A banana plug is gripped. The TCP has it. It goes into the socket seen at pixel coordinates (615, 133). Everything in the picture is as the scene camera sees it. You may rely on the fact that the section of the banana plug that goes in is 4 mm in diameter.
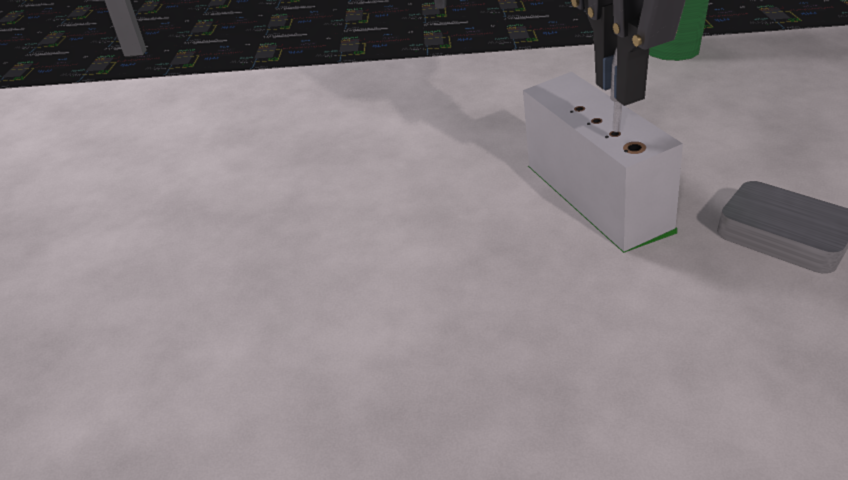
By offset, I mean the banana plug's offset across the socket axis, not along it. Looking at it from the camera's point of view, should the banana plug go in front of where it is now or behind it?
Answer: behind
